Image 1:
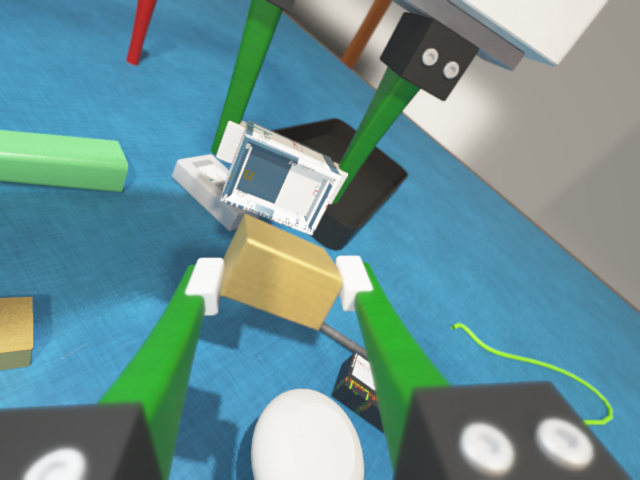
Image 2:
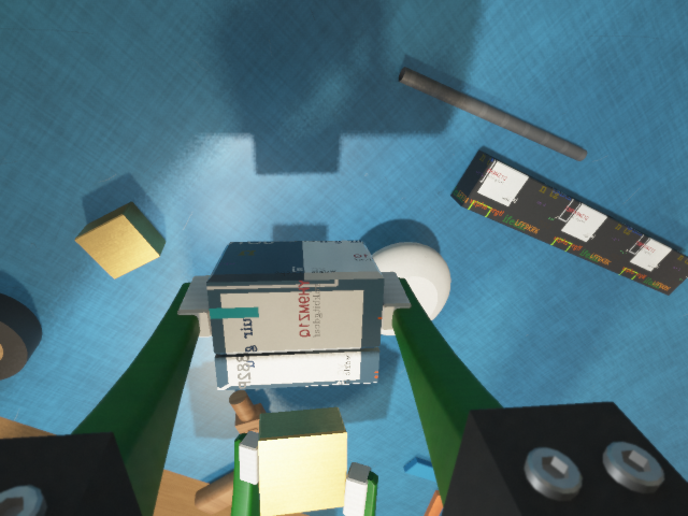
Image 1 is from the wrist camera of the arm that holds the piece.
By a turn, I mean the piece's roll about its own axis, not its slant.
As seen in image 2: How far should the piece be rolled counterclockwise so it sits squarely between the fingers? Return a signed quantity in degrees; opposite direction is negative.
-27

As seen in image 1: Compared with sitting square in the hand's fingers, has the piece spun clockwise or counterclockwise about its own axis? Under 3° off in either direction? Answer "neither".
clockwise

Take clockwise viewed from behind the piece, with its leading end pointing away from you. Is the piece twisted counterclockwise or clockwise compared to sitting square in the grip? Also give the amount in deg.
27° clockwise

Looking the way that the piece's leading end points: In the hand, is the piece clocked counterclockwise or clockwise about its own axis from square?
clockwise
